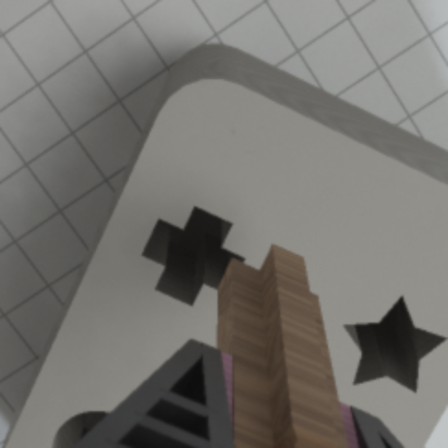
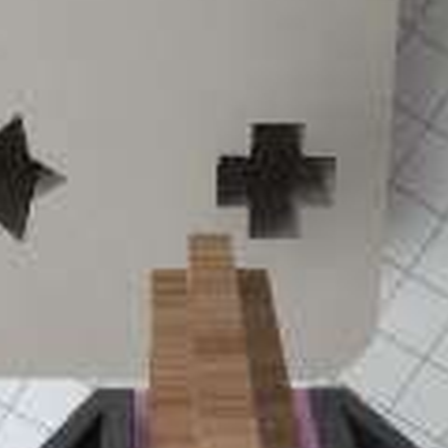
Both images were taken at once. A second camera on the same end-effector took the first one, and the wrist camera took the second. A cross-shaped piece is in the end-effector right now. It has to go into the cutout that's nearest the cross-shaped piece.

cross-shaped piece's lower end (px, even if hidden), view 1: (267, 289)
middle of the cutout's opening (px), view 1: (193, 256)
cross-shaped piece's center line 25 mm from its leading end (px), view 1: (272, 342)
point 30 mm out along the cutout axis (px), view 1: (189, 310)
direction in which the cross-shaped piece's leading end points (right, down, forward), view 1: [0.00, -0.36, 0.93]
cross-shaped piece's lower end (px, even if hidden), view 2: (208, 285)
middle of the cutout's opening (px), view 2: (276, 181)
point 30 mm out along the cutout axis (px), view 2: (291, 239)
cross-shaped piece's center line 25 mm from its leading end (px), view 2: (214, 350)
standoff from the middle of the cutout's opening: 0.0266 m
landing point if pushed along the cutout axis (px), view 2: (204, 230)
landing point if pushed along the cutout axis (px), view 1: (263, 244)
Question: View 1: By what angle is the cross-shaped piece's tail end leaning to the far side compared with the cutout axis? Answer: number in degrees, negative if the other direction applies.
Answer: 0
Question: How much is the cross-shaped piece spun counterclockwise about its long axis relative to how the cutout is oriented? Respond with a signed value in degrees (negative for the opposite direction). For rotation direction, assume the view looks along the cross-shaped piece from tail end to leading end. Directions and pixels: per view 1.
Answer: 1
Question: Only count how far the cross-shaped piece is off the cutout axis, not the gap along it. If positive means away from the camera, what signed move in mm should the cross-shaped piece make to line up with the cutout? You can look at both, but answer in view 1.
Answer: +2.3 mm
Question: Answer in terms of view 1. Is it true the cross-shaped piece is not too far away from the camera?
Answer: Yes
